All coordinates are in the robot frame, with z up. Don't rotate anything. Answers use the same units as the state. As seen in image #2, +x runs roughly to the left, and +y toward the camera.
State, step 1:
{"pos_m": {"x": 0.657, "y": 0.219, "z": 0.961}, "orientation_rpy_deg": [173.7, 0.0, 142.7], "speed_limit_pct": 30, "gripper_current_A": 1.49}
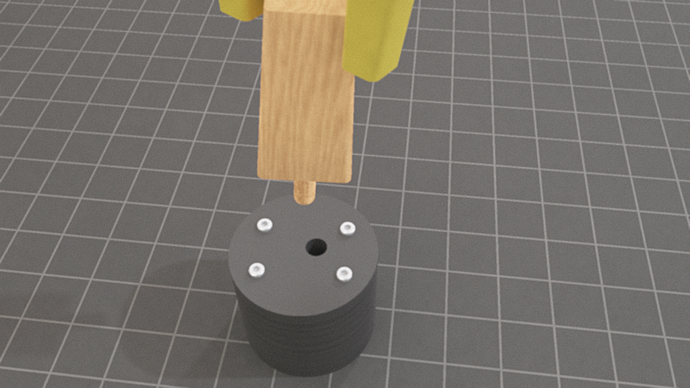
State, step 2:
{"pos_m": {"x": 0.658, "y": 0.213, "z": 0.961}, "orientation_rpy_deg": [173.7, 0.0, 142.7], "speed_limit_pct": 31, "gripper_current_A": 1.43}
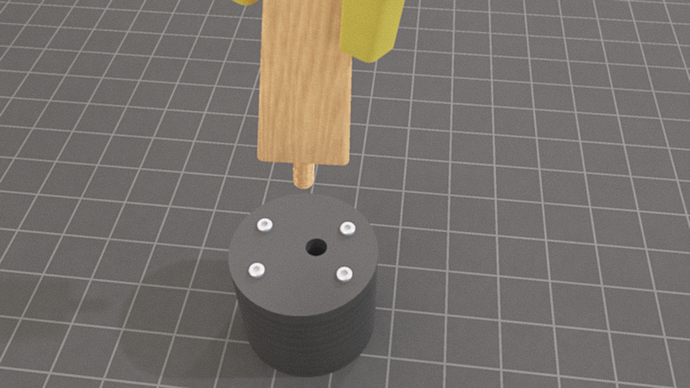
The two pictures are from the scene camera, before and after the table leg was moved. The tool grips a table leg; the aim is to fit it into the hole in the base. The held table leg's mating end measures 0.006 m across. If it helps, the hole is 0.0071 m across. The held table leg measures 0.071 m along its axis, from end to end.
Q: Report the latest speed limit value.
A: 31%
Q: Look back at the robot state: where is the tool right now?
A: {"x": 0.658, "y": 0.213, "z": 0.961}
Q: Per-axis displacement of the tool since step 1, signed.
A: {"x": 0.001, "y": -0.006, "z": 0.000}
